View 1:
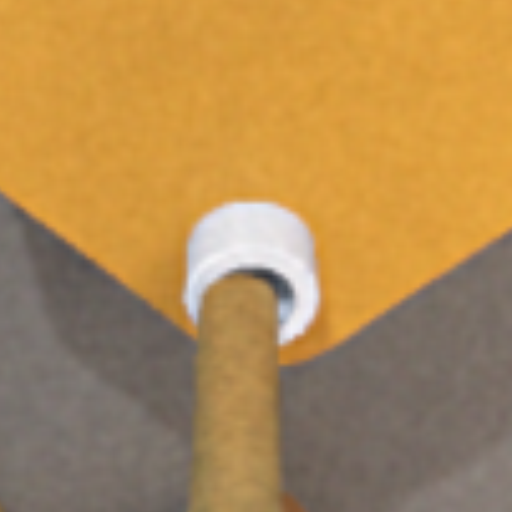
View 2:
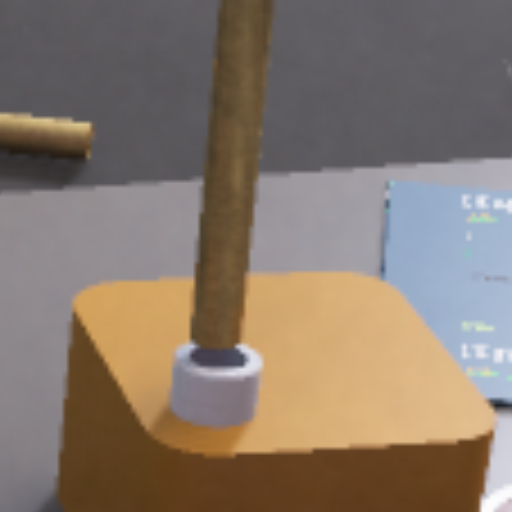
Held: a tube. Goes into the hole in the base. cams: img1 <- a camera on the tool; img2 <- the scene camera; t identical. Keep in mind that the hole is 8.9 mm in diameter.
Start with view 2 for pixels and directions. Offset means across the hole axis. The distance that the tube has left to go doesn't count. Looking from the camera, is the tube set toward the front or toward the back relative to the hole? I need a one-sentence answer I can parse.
It is set toward the back.
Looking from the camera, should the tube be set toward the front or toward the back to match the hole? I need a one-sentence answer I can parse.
It should be set toward the front.
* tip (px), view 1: [238, 306]
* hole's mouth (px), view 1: [252, 301]
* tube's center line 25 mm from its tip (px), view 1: [235, 482]
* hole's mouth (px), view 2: [218, 357]
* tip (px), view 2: [215, 338]
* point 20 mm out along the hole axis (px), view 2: [232, 234]
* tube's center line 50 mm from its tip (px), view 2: [245, 19]
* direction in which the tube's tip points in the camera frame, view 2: [0.00, 0.84, 0.54]
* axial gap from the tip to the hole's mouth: 2 mm
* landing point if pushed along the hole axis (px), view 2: [213, 352]
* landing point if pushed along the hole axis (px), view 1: [238, 292]
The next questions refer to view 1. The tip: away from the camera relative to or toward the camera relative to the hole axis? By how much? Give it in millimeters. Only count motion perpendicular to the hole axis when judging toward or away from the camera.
toward, 1 mm
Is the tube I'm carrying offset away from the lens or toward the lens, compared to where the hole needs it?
It's offset toward the lens.
